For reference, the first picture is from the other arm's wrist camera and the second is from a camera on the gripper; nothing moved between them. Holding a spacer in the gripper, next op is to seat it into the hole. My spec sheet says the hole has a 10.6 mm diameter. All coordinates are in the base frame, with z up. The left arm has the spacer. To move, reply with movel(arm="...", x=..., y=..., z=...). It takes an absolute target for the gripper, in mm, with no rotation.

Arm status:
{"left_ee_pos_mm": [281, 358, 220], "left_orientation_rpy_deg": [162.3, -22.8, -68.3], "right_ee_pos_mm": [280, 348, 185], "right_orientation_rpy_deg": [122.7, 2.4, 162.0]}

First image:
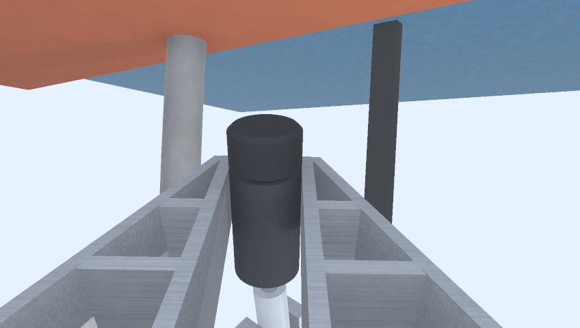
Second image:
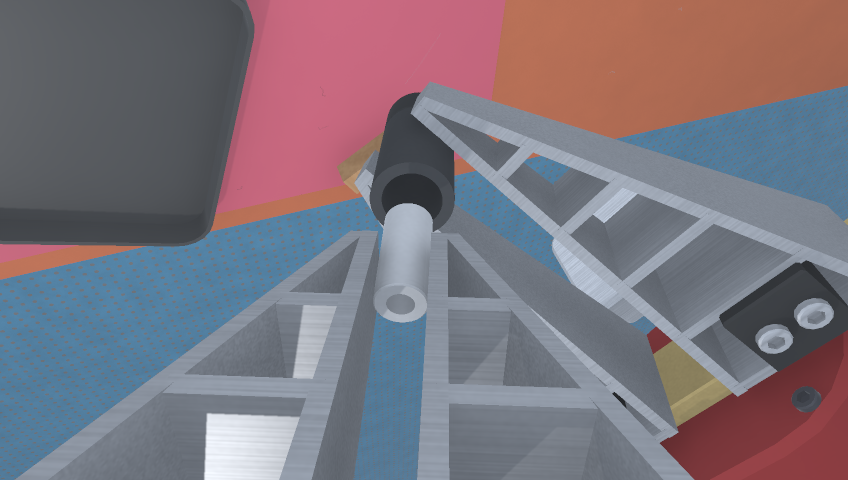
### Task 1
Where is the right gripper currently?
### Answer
[280, 348, 185]

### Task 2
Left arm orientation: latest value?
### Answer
[162.3, -22.8, -68.3]

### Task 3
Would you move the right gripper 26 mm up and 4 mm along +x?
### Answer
movel(arm="right", x=284, y=348, z=211)
